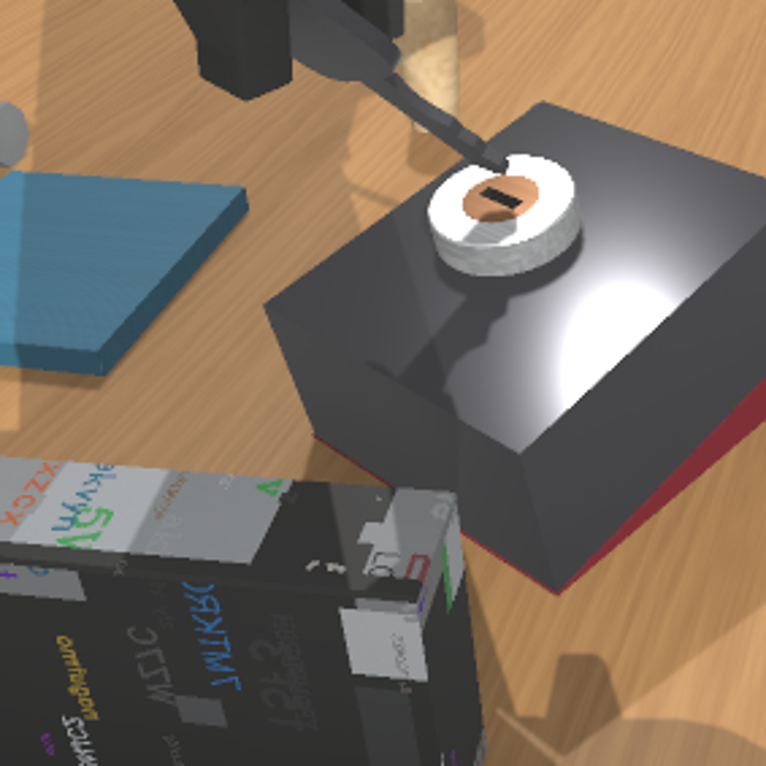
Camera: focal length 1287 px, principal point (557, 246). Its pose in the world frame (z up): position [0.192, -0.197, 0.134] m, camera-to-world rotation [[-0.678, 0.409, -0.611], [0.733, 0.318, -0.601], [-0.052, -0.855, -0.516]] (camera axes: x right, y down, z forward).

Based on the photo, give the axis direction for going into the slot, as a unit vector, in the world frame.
[-0.17, 0.00, -0.99]
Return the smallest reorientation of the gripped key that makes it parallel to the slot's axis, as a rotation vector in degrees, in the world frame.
[-20, -28, 3]
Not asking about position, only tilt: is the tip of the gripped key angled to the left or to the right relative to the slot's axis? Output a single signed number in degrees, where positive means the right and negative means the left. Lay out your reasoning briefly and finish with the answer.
Tip at (503, 169)
30 mm back along its center line: (374, 74)
If it were straight, that would be at (468, 19)
The difference has a component of 105.3 px to the left
At about 6.15 px/mm, that's 105.3 / 6.15 = 17.1 mm
Its rear end leans asin(17.1 / 30) = 35° that way, so its tip points to the right
Final answer: 35
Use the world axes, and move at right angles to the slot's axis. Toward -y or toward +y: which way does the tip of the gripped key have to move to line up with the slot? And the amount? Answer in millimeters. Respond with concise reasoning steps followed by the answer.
Move to the right ≈ -1.7 mm, along [-0.77, 0.62, 0.13]
Move further from the camera ≈ 0.0 mm, along [-0.61, -0.78, 0.10]
y: -1.7 × 0.62 + 0.0 × -0.78 = -1.1 mm
Final answer: 1.1 mm -y
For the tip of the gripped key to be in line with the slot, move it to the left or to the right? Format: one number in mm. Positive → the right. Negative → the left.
-1.7
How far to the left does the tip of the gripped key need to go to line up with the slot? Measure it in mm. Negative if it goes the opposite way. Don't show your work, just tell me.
1.7
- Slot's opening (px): (500, 198)
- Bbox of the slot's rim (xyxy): [478, 186, 524, 209]
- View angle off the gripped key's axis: 61 degrees
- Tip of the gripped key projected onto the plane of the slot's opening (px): (510, 196)
